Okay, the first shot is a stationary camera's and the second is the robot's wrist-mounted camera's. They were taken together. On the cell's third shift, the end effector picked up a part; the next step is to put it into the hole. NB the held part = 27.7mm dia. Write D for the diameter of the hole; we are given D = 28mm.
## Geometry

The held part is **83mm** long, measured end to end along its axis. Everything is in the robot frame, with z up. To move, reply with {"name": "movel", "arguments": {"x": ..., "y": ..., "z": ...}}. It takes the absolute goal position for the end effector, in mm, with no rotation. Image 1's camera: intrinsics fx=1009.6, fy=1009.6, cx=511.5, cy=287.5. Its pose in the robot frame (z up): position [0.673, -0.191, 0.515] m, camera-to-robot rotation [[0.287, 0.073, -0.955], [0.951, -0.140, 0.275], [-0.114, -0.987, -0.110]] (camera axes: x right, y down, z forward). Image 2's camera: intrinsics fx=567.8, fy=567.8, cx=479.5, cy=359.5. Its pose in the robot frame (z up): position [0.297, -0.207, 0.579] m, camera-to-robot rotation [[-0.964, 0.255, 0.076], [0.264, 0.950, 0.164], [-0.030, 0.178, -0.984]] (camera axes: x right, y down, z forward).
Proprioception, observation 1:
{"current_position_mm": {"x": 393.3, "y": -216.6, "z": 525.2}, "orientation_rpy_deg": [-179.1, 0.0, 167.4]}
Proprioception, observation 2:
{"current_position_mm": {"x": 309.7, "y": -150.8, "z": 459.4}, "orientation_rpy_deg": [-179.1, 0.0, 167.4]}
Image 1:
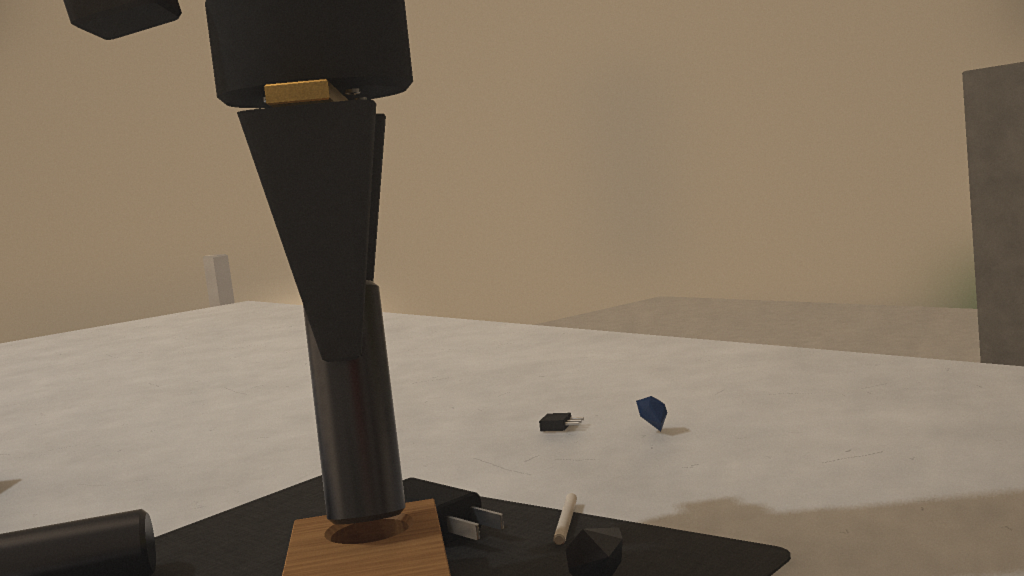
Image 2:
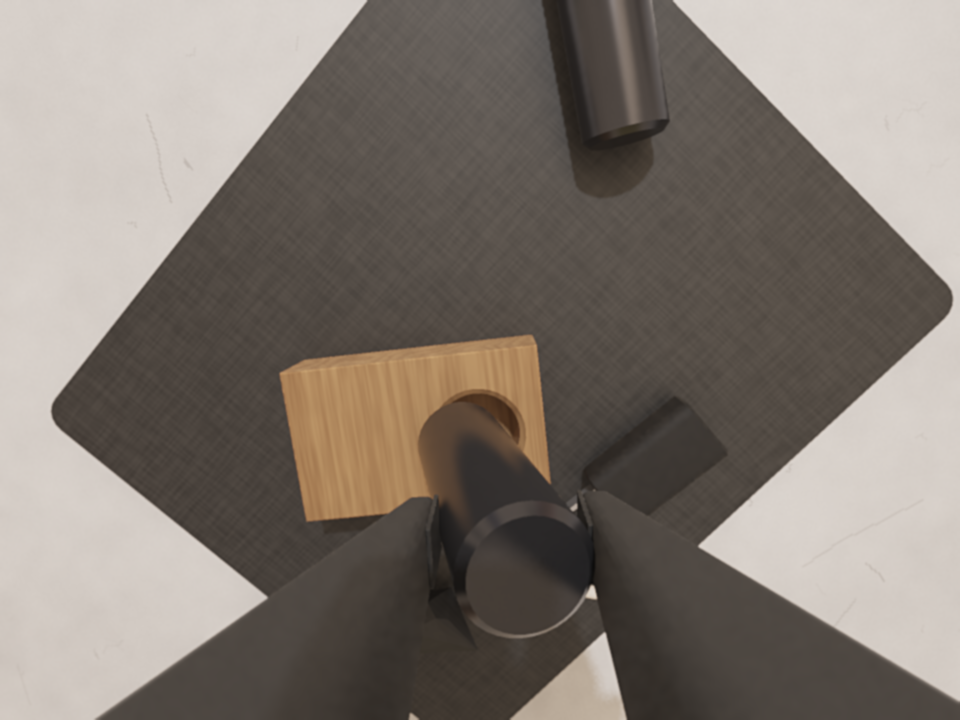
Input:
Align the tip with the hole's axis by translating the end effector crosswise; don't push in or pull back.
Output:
{"name": "movel", "arguments": {"x": 303.8, "y": -149.8, "z": 459.4}}
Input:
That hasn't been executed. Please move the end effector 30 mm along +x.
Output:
{"name": "movel", "arguments": {"x": 339.7, "y": -150.8, "z": 459.4}}
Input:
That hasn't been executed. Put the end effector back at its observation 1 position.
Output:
{"name": "movel", "arguments": {"x": 393.3, "y": -216.6, "z": 525.2}}
